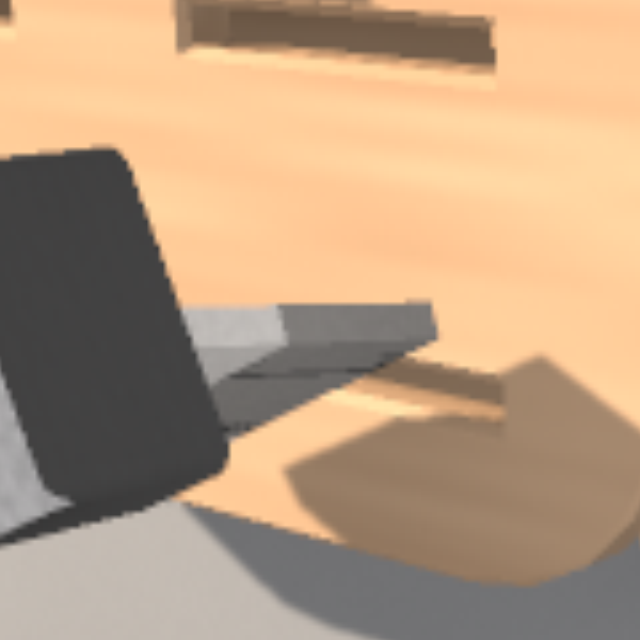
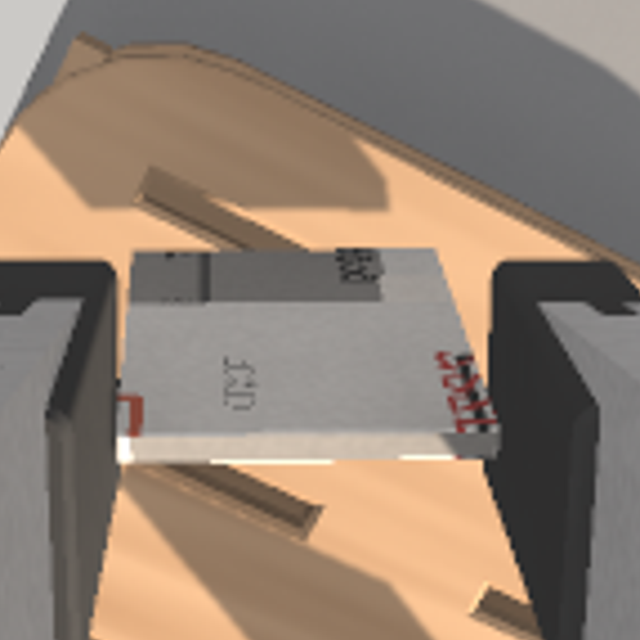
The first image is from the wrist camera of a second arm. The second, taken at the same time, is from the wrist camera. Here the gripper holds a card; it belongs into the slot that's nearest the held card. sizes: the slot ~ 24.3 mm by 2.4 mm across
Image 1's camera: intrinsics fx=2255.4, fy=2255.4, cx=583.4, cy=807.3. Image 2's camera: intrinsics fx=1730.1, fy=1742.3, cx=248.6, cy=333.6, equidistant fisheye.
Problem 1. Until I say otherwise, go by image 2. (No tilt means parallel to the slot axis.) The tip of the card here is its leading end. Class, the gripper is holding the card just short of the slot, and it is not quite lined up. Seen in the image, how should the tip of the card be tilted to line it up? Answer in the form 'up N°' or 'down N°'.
down 10°
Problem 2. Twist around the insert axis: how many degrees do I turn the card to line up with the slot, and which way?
26°, clockwise
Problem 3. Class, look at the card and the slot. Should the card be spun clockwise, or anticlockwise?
clockwise
